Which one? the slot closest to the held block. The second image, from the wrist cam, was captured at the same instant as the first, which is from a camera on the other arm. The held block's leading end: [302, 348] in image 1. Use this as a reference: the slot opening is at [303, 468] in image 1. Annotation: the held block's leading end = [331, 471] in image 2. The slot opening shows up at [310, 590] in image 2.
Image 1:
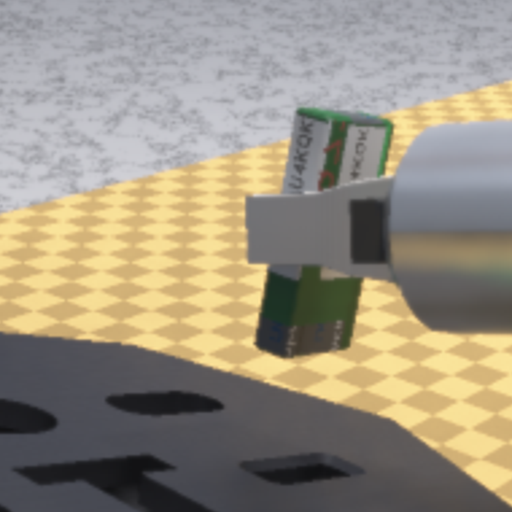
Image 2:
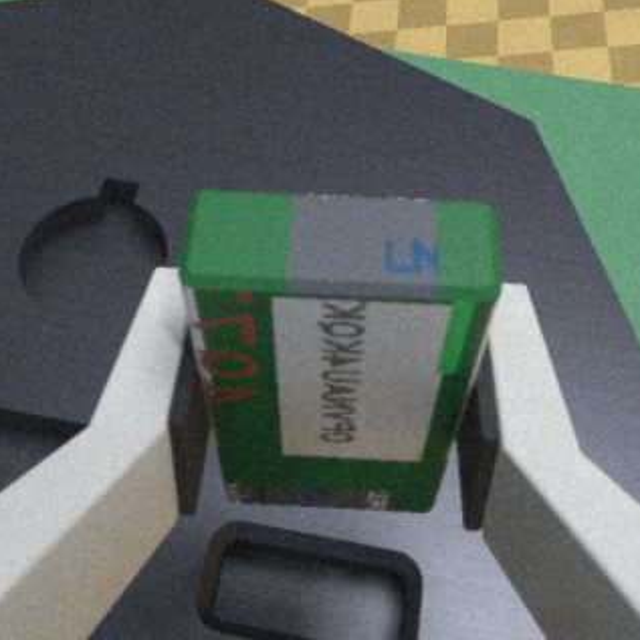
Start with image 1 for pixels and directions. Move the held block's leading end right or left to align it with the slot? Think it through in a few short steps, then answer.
Tip at [302, 348], slot at [303, 468]
Gap along the axis ≈ 25.2 mm
Pushed straight in, it lands at [281, 456]
Its miss has a component of 23.6 px left
Scale that way ≈ 4.55 px/mm
Offset = 23.6 / 4.55 = 5.2 mm
Final answer: right
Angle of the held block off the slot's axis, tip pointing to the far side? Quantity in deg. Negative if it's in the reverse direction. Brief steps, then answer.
If it were straight, the held block would be seen about 78° from end-on
It's seen about 75° from end-on
Its tail end leans 78 - 75 = 3° to the near side, so its tip points to the far side
Final answer: +3
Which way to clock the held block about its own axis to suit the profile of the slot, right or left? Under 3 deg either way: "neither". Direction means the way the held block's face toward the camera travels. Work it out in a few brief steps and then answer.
Across its tip, its midline runs from [289, 343] to [316, 354]
Matched to the slot, that would run from [290, 343] to [314, 354]
So it's rolled about 7° right
Final answer: left
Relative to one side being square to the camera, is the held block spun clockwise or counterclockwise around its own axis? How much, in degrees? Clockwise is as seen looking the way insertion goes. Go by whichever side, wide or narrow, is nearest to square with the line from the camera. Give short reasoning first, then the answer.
Across its tip, its midline runs from [289, 343] to [316, 354]
Square to the camera, that would run from [285, 345] to [319, 352]
So it's rolled about 35° clockwise
Final answer: clockwise, 35 deg
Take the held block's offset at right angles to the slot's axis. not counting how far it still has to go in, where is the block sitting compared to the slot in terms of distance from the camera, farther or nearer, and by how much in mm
farther, 5.2 mm
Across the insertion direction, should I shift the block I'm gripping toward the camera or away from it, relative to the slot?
I should shift it toward the camera.
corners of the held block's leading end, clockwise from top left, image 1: [255, 348], [320, 339], [347, 349], [283, 359]
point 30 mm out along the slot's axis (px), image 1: [329, 337]
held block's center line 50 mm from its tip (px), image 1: [345, 121]
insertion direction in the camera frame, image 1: [-0.22, 0.94, 0.25]
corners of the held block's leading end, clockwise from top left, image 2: [239, 436], [426, 446], [427, 508], [232, 498]
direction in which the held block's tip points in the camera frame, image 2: [0.00, 0.62, 0.79]
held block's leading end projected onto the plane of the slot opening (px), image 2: [322, 536]
